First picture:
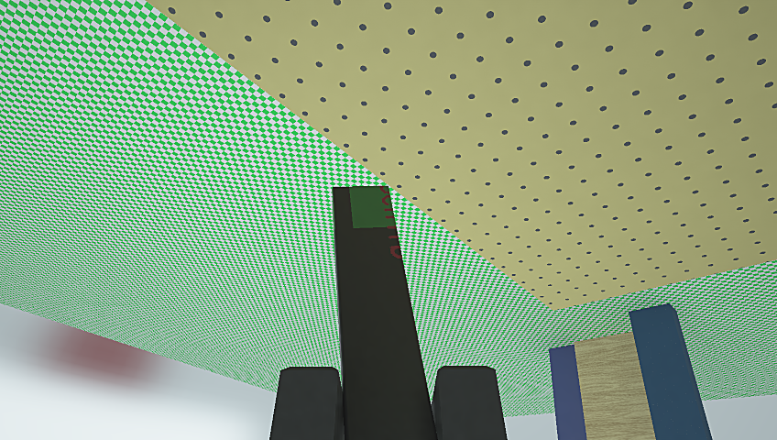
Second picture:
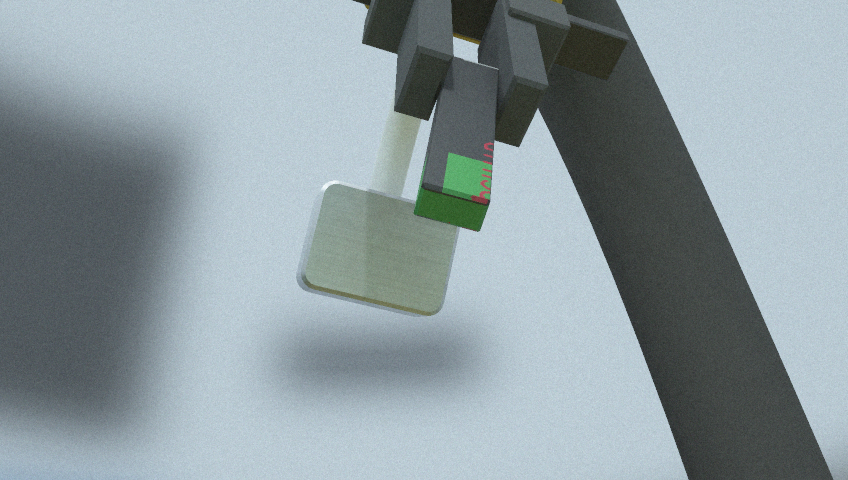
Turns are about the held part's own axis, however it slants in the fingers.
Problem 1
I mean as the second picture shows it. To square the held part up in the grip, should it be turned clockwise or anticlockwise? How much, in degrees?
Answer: Clockwise, 4°

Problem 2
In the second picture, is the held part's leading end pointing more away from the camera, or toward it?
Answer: Toward

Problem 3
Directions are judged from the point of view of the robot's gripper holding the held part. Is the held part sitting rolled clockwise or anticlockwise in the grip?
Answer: Clockwise
